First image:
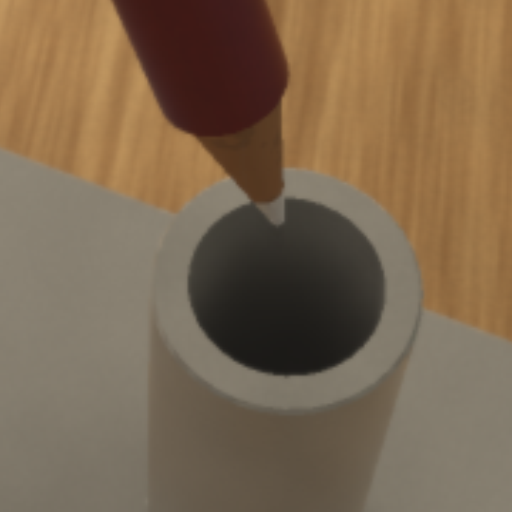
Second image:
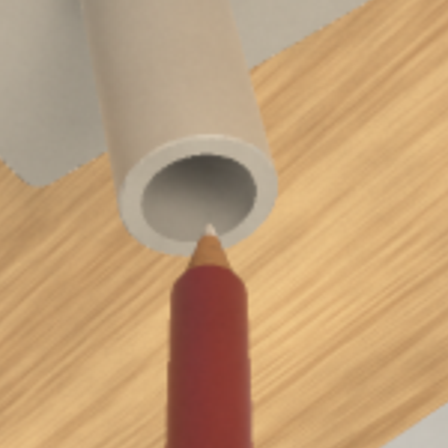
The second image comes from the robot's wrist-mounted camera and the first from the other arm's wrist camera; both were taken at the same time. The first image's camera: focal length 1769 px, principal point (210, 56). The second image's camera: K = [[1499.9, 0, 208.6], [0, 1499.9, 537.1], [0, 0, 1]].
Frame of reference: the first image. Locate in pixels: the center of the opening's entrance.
(286, 284)
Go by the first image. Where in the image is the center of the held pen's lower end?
(278, 220)
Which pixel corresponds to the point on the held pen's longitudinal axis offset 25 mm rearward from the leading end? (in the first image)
(204, 36)
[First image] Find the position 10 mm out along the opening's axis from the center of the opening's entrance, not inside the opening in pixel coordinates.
(294, 230)
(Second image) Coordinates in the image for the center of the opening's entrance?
(199, 199)
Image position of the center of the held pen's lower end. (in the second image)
(209, 227)
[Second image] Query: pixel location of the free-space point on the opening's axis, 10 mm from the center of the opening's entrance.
(209, 246)
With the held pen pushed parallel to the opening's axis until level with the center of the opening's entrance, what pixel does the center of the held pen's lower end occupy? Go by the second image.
(200, 188)
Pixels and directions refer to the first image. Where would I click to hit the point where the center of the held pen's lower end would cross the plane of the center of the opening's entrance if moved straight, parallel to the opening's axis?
(272, 264)
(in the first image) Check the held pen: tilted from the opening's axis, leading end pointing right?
yes
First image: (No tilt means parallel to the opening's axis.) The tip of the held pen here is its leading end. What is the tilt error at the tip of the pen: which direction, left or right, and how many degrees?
Right, 17.3°
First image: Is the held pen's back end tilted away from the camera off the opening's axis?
yes
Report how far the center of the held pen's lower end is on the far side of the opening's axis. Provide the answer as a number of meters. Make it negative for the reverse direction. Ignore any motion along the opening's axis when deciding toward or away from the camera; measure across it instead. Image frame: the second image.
-0.0022
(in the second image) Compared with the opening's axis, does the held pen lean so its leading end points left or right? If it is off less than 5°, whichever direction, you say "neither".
right
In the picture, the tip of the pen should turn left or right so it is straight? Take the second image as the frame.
left
